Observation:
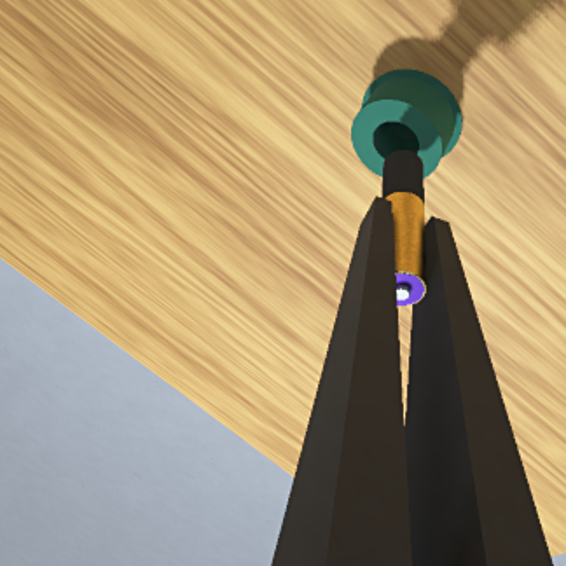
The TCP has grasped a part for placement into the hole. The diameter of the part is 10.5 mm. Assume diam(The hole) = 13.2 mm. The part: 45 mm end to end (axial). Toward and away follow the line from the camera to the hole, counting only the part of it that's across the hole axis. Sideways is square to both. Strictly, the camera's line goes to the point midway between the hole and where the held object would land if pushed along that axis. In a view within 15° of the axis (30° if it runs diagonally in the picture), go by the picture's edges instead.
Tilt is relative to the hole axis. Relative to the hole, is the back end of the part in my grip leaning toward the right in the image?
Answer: Yes
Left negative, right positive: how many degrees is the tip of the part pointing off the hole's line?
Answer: -16°
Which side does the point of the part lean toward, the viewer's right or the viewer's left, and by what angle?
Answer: The viewer's left, 16°
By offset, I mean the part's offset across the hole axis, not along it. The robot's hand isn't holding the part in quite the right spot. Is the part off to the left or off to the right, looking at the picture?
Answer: It's off to the right.
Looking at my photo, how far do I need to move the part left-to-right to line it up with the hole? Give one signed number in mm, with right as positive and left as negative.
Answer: -4.8 mm
